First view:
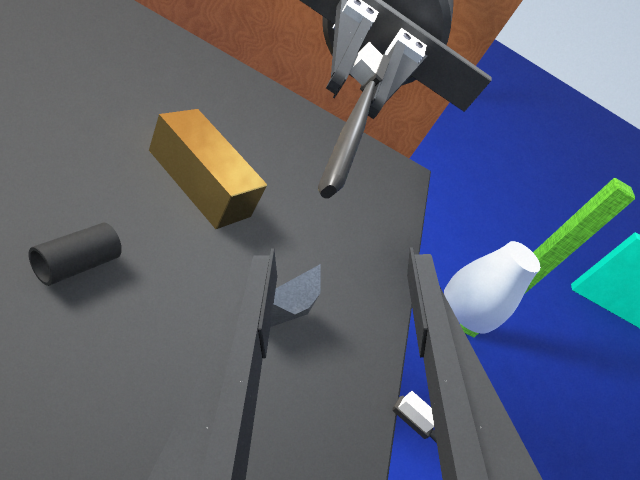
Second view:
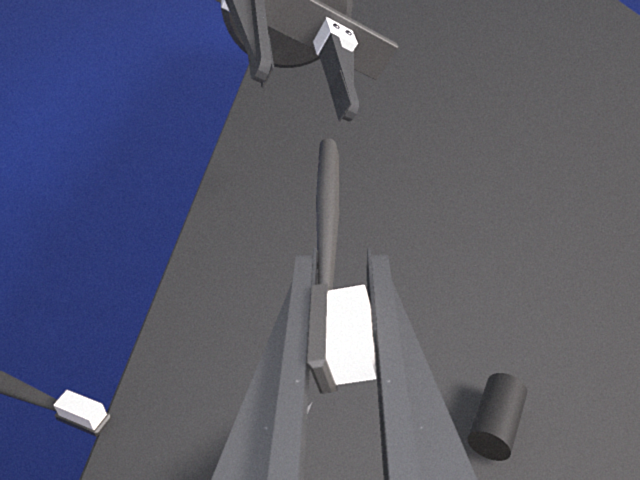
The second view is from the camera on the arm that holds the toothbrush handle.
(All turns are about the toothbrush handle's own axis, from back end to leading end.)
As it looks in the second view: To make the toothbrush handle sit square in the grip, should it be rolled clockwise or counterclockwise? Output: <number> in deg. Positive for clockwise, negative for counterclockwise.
12
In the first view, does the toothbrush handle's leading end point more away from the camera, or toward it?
toward
